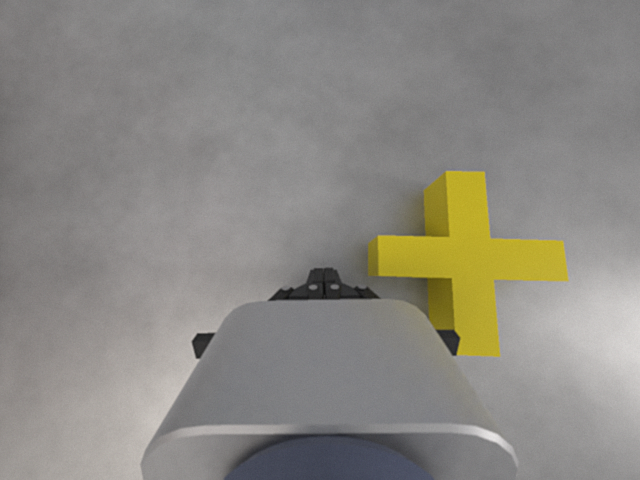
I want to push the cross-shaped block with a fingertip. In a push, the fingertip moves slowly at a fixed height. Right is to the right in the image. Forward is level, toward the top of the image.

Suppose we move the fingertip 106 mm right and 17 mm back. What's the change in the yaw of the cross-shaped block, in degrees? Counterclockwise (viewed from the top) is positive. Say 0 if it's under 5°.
47

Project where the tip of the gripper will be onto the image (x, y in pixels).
(485, 303)

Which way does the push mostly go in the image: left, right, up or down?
right

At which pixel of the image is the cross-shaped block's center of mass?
(455, 259)

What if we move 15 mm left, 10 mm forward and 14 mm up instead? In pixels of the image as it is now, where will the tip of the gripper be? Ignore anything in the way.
(299, 261)
